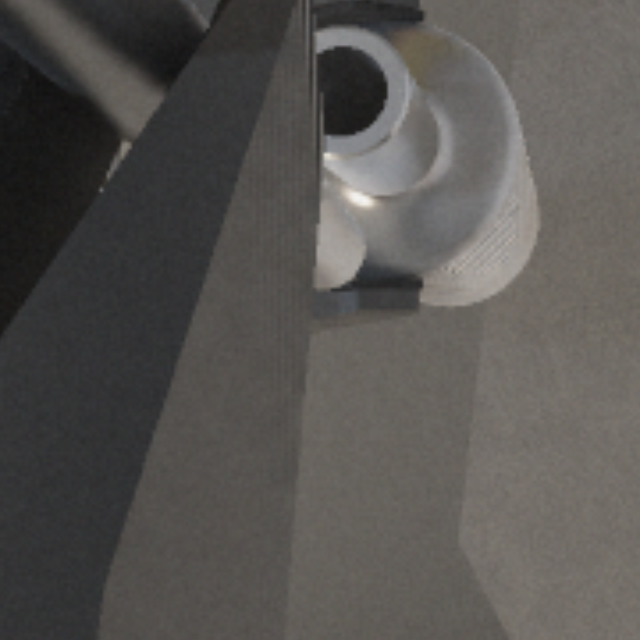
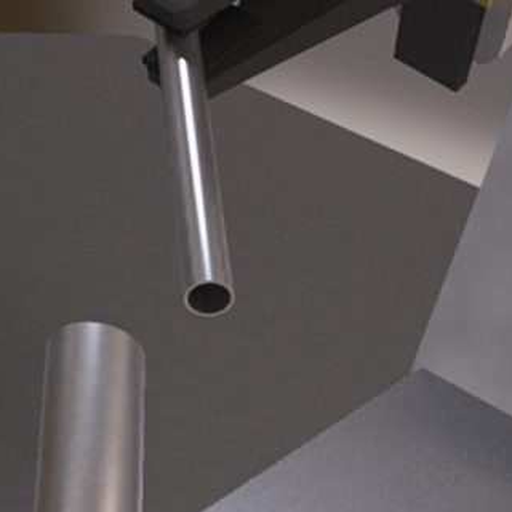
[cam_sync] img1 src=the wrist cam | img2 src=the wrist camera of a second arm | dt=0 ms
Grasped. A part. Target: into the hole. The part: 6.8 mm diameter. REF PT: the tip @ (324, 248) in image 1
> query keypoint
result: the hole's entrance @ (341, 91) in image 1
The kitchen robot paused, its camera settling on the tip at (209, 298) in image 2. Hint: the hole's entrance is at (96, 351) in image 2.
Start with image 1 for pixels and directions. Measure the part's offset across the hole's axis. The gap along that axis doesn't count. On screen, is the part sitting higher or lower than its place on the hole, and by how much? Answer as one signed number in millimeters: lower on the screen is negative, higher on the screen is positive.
-15 mm
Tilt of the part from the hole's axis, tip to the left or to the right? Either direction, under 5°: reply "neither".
neither
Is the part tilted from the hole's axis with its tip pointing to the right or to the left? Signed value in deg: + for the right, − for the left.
0
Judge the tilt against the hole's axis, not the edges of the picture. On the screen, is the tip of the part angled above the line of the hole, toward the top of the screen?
No
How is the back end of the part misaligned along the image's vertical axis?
Tilted up
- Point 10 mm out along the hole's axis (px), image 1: (323, 70)
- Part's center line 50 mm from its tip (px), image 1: (175, 93)
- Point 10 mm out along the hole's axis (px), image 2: (99, 289)
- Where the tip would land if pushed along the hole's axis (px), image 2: (210, 350)
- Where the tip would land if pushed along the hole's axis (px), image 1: (339, 255)
